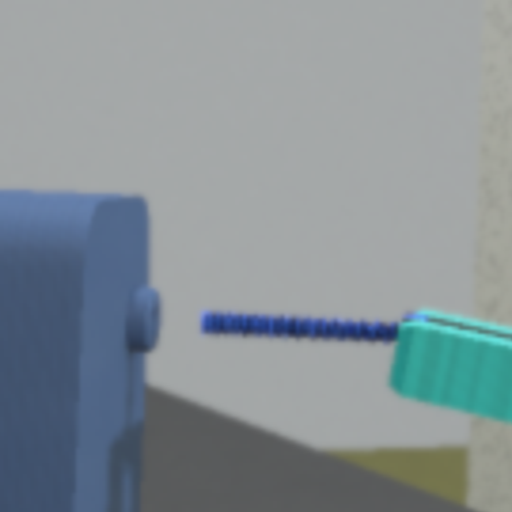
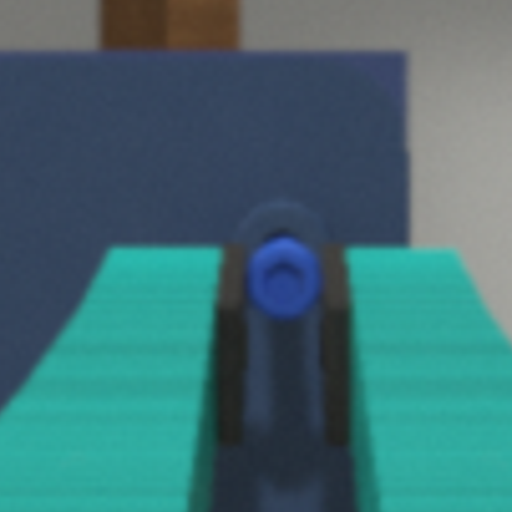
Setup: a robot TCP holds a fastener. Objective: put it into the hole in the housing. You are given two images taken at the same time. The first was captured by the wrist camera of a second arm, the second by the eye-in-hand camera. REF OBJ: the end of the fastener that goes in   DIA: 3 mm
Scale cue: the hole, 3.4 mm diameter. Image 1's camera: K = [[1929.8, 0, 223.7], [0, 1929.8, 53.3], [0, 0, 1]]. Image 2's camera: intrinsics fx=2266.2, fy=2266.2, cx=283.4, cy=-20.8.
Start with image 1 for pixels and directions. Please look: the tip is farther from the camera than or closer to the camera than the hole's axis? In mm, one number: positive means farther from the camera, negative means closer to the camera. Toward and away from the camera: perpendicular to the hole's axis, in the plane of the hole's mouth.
0.2
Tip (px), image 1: (203, 322)
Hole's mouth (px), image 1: (155, 320)
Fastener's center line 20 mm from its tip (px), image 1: (368, 331)
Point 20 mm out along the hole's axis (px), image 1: (320, 329)
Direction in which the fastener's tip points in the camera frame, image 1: [-0.99, -0.03, 0.15]
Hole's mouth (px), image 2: (282, 253)
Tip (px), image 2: (284, 257)
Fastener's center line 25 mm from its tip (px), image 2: (283, 279)
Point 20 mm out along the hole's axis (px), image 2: (281, 269)
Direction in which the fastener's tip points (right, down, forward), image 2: [0.00, 0.07, 1.00]
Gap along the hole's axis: 5.8 mm
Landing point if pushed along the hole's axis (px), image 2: (284, 253)
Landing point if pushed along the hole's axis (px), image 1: (155, 320)

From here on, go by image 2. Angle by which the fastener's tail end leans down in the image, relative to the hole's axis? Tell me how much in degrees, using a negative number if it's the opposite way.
0
